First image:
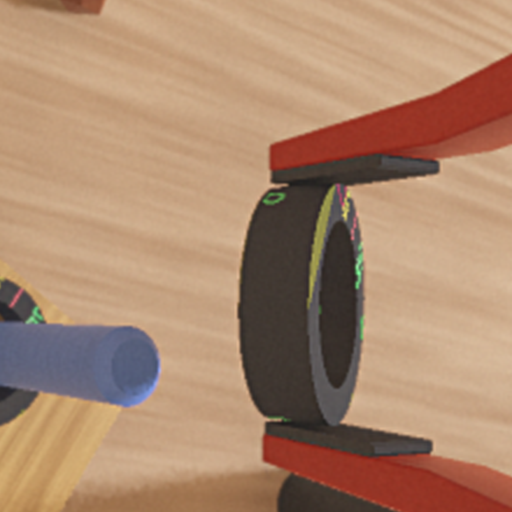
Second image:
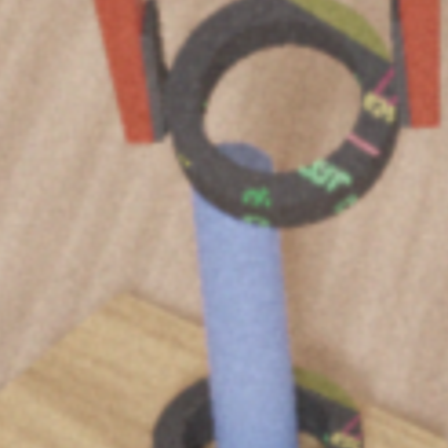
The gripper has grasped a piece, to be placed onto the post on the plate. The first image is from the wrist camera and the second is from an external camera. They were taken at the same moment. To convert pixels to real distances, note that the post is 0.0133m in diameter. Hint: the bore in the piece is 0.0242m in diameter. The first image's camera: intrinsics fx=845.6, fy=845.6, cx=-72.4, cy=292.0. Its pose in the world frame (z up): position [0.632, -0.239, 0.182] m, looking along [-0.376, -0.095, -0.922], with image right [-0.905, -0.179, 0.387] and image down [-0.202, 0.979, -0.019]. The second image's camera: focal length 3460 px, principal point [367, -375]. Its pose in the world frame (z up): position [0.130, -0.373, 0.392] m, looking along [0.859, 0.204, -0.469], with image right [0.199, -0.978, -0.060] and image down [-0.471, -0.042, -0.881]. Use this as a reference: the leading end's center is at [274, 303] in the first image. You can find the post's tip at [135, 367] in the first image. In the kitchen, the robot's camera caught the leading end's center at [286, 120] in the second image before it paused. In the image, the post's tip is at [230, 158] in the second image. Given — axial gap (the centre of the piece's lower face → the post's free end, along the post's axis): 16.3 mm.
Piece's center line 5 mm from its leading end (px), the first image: [310, 303]
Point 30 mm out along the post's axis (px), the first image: [277, 381]
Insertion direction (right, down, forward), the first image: [-0.39, 0.02, 0.92]
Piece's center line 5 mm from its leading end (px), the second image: [282, 106]
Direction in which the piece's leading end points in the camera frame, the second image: [0.08, 0.54, 0.84]
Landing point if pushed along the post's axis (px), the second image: [293, 208]
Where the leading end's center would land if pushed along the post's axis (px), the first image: [200, 303]

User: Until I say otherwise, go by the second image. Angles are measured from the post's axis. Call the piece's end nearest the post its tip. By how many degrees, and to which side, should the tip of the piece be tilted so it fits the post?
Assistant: 4° to the left

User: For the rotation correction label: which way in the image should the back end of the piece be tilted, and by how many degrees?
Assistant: Right, 4°

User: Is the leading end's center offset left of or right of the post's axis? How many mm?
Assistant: Right, 9.0 mm

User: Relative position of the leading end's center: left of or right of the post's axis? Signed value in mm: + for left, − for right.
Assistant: -9.0

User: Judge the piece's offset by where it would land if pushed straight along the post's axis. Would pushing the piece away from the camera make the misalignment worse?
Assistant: No

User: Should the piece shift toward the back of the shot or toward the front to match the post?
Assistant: Toward the back

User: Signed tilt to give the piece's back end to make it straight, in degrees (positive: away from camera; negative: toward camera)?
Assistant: +29°
